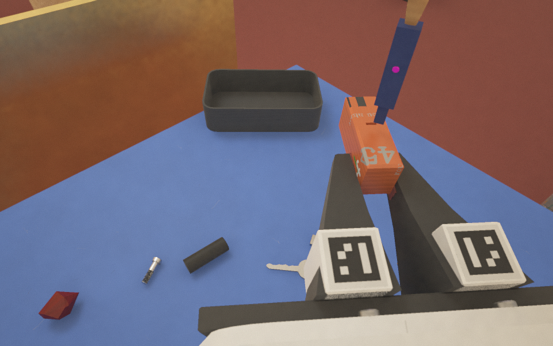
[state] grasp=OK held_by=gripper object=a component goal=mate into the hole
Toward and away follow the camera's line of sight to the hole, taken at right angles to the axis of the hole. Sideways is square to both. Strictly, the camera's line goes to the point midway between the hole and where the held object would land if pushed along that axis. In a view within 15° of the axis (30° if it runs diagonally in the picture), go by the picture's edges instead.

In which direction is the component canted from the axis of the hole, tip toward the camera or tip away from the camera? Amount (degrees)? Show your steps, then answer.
If it were straight, the component would be seen about 50° from end-on
It's seen about 49° from end-on
Its tail end leans 50 - 49 = 1° toward the camera, so its tip points away from the camera
Answer: away, 1°
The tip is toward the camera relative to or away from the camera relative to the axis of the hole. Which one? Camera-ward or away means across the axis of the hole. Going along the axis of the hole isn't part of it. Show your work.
Tip at [378, 123], hole at [371, 123]
Gap along the axis ≈ 2.7 mm
Pushed straight in, it lands at [376, 128]
Its miss has a component of 3.4 px toward the camera
Scale that way ≈ 1.84 px/mm
Offset = 3.4 / 1.84 = 1.8 mm
Answer: toward
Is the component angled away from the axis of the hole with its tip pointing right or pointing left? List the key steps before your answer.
Tip at [378, 123]
30 mm back along its center line: [404, 43]
If it were straight, that would be at [408, 43]
The difference has a component of 4.1 px left
At about 3.71 px/mm, that's 4.1 / 3.71 = 1.1 mm
Its tail end leans asin(1.1 / 30) = 2° that way, so its tip points right
Answer: right
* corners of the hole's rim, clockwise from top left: [365, 122], [376, 122], [377, 124], [366, 124]
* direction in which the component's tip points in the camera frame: [0.01, 0.61, 0.79]
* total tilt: 2°
